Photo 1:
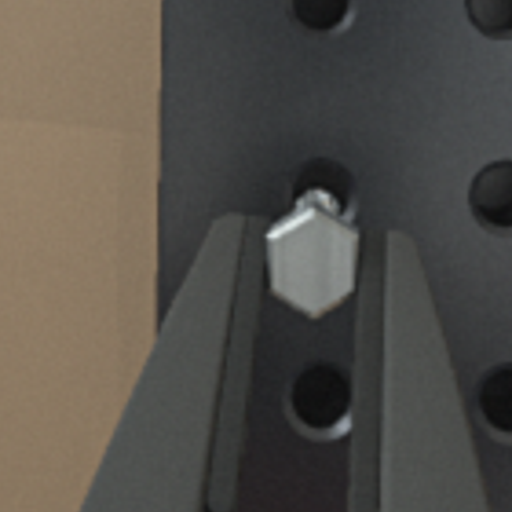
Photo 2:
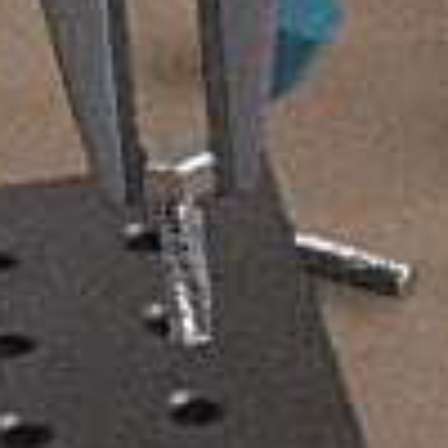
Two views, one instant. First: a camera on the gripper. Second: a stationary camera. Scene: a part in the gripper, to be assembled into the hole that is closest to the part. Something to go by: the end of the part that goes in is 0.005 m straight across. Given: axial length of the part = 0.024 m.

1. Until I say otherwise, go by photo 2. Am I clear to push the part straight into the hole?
Yes. It's lined up and straight, so guide it straight in.
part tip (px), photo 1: (317, 215)
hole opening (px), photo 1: (320, 196)
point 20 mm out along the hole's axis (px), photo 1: (318, 229)
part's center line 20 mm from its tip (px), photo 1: (313, 254)
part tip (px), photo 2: (191, 333)
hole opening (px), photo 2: (195, 407)
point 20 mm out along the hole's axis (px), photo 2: (182, 259)
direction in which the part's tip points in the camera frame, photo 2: [0.09, 0.87, 0.48]
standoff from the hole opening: 9.8 mm
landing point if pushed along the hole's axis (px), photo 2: (197, 405)
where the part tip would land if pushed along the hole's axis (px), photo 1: (318, 200)
